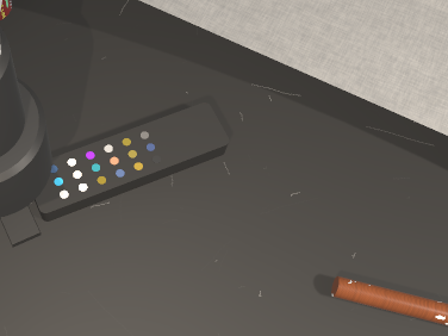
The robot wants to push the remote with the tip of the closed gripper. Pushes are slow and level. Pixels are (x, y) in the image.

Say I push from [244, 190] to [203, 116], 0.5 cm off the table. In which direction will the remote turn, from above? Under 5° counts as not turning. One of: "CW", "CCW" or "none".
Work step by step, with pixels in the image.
In the image, it goes mostly up.
The center of mass is at [127, 160].
The push's line passes right of the center of mass.
Pushing up, right of the center of mass, turns it counterclockwise.
Answer: CCW
